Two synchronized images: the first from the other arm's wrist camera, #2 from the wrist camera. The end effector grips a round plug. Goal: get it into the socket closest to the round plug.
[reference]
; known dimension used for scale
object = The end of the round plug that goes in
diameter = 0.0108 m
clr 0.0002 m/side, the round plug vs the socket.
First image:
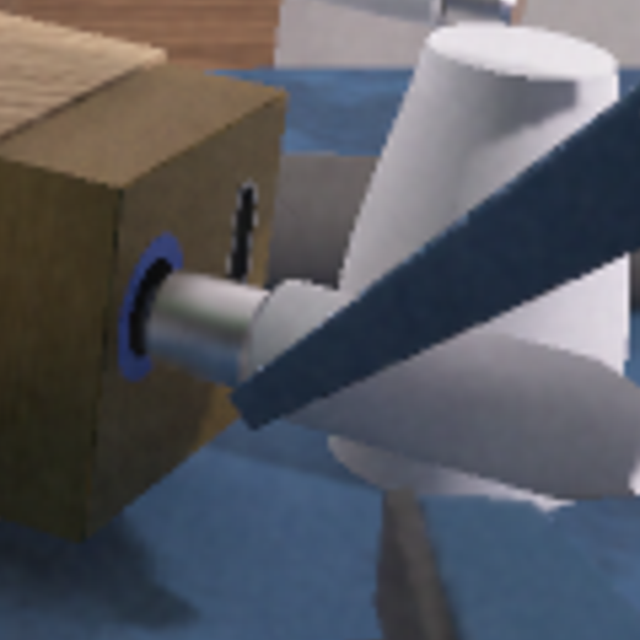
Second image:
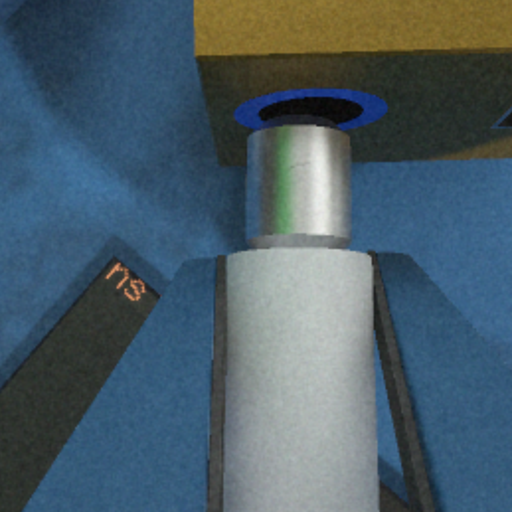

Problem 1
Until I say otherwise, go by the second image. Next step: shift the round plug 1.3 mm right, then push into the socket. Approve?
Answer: Not yet. Tilt the round plug's tail end 2° right, pivoting on its leading end. Then make that move, and push it straight in.
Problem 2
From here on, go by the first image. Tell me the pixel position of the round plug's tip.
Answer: (156, 313)
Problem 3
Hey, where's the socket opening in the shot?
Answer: (150, 307)
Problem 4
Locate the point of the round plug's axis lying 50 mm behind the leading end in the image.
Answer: (610, 438)
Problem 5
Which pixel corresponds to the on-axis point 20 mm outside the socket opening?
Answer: (324, 355)
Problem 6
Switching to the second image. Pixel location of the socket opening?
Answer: (310, 112)
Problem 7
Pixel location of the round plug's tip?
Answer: (298, 125)
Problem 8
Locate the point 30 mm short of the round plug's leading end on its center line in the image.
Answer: (299, 425)
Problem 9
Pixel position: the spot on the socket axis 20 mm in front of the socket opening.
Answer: (319, 304)
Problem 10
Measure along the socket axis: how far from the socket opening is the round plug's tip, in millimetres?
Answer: 1.4 mm
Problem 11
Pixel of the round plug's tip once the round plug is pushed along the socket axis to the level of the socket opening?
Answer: (297, 113)
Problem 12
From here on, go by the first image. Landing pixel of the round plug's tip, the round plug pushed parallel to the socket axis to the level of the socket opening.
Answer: (145, 310)
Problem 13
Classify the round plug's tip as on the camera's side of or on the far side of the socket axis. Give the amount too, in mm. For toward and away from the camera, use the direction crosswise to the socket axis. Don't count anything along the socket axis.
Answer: Camera's side, 1.2 mm
